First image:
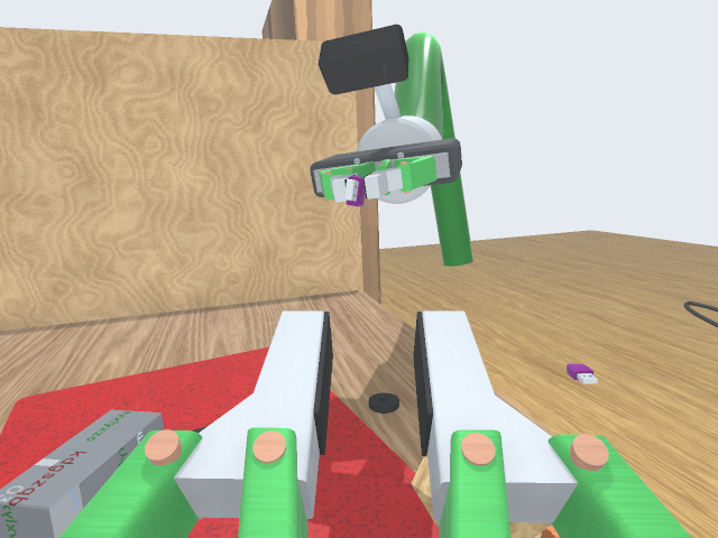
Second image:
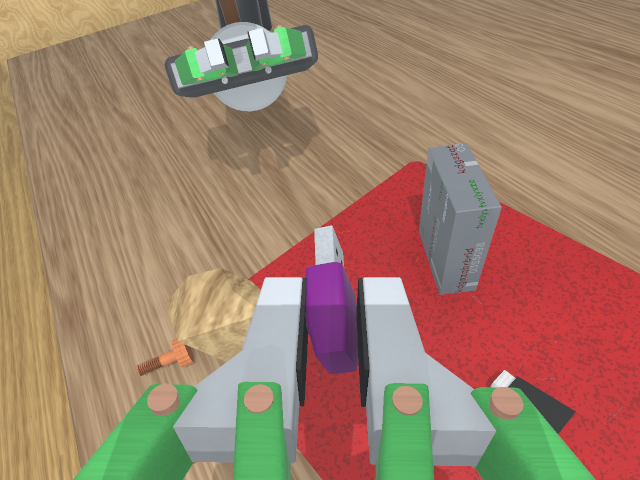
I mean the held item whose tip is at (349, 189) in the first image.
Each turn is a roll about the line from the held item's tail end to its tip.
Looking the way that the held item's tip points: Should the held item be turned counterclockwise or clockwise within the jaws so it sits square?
clockwise
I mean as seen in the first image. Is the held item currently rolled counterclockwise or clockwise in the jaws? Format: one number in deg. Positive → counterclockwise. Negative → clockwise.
-14
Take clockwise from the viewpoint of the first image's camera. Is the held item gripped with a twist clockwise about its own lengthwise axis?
yes
